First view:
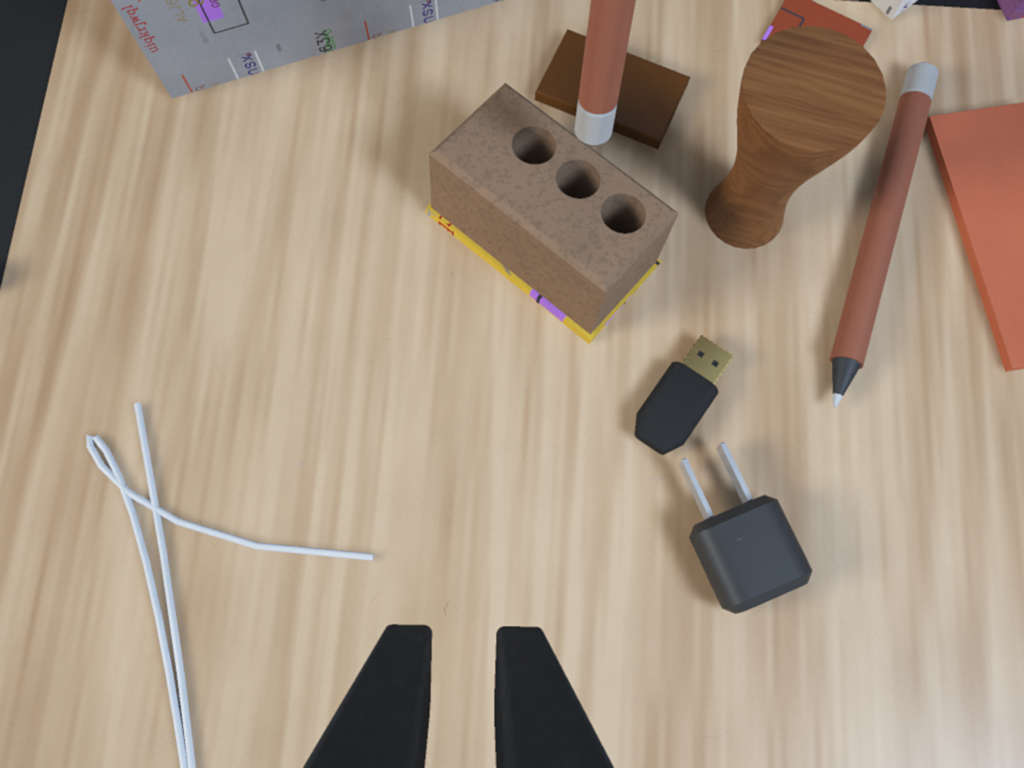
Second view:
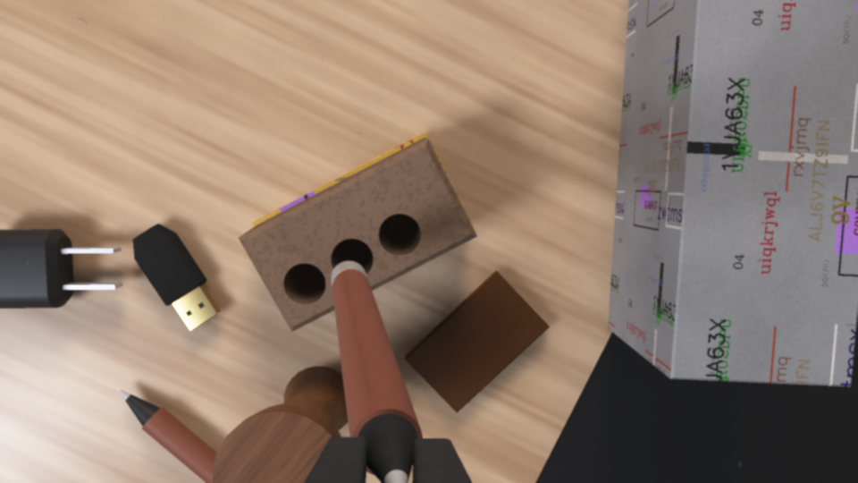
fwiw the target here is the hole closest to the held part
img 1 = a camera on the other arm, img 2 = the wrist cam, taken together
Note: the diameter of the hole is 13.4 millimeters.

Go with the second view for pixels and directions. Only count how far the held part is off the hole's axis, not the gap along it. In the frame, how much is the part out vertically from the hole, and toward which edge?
1.4 mm, toward the bottom edge

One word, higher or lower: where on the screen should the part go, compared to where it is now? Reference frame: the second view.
higher

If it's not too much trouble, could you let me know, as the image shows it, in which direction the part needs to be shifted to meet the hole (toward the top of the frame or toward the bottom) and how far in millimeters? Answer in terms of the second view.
Toward the top of the frame, 1.4 mm

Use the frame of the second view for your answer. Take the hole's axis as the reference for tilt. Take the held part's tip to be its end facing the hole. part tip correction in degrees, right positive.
7

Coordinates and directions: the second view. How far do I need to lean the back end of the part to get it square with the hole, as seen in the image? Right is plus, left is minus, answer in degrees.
-7°

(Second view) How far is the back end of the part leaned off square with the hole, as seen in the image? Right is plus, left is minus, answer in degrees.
7°
